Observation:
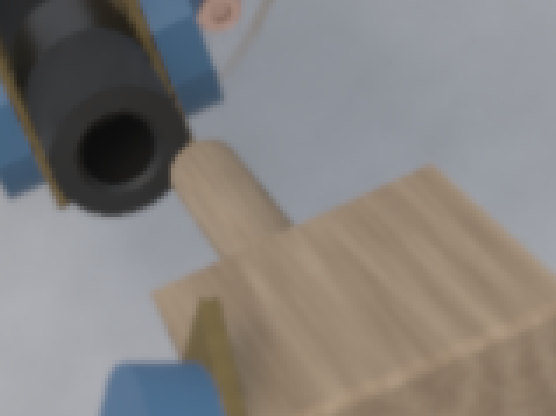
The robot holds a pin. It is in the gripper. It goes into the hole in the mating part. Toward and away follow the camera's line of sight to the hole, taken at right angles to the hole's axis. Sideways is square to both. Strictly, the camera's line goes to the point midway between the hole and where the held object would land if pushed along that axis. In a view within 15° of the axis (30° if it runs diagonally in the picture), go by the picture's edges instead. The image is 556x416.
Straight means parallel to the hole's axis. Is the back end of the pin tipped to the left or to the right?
right
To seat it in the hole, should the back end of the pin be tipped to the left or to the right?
left
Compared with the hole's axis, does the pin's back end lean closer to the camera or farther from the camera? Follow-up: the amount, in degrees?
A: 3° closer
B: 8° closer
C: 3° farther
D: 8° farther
A
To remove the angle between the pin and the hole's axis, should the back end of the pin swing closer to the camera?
No
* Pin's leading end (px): (205, 172)
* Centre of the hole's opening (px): (119, 152)
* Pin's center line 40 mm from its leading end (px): (368, 393)
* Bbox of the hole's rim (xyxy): [82, 117, 157, 187]
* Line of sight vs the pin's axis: 23°
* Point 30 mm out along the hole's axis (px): (201, 326)
